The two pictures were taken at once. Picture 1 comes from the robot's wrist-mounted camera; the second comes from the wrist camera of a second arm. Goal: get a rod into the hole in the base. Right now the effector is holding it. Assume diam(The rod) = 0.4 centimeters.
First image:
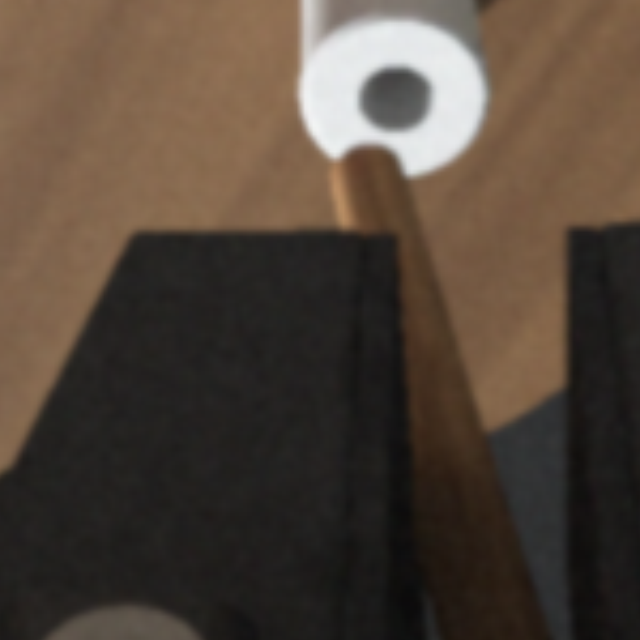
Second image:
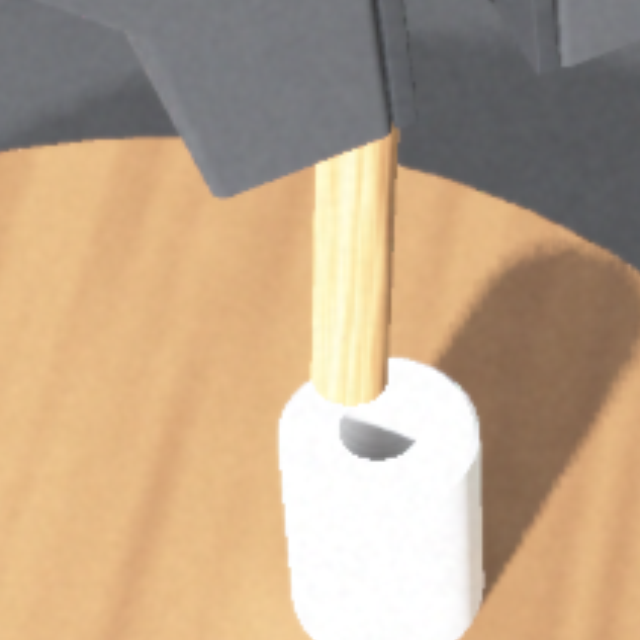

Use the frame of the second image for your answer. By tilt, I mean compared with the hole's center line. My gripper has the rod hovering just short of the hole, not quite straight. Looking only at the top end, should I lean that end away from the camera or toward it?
Toward the camera.
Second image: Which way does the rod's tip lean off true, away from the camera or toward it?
Toward
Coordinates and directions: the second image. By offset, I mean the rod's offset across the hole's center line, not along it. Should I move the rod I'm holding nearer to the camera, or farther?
I should move it farther.
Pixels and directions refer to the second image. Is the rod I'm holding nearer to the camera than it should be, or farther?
It's nearer than it should be.
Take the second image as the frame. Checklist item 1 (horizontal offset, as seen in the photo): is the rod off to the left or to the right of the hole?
Left
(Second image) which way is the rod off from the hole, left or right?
left
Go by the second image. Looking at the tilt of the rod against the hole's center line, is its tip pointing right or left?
left
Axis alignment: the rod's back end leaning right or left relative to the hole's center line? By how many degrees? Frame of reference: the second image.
right, 4.0°
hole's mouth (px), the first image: [396, 99]
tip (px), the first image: [368, 174]
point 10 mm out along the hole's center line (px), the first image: [404, 194]
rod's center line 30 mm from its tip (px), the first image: [465, 534]
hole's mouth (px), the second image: [378, 429]
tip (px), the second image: [349, 379]
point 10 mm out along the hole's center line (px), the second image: [371, 307]
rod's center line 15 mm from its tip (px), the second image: [356, 163]
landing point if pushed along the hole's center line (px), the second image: [354, 453]
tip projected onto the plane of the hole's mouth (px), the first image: [365, 117]
